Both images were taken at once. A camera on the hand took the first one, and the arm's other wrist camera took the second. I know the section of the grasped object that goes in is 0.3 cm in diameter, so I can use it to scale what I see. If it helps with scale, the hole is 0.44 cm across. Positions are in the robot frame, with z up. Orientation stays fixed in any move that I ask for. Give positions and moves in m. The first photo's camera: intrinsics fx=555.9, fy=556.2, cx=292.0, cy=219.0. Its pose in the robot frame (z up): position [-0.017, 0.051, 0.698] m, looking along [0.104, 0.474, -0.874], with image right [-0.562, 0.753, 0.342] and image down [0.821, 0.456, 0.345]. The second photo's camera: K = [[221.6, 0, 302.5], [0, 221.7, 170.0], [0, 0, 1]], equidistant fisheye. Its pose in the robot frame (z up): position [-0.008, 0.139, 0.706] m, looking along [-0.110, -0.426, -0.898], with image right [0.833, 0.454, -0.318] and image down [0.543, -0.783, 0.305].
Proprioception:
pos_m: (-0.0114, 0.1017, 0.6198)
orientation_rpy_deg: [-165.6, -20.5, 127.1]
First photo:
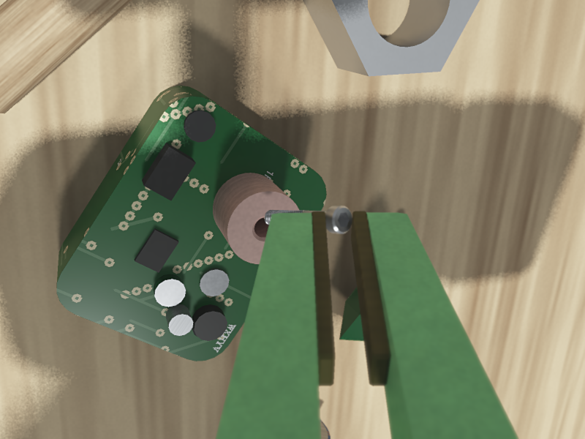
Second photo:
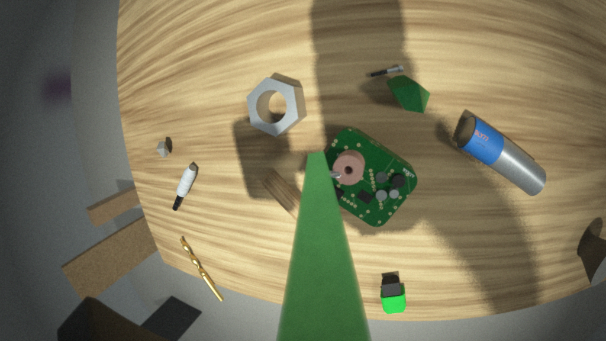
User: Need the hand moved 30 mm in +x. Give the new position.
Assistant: (0.0186, 0.1017, 0.6198)
